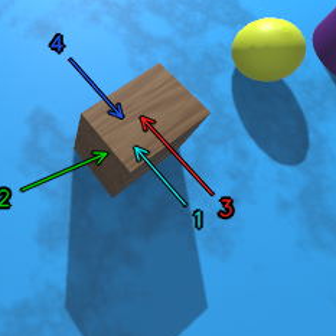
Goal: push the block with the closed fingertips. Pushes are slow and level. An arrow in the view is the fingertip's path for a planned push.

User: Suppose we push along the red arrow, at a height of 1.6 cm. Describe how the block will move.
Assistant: It slides, and turns counterclockwise by about 25° (seen from above).
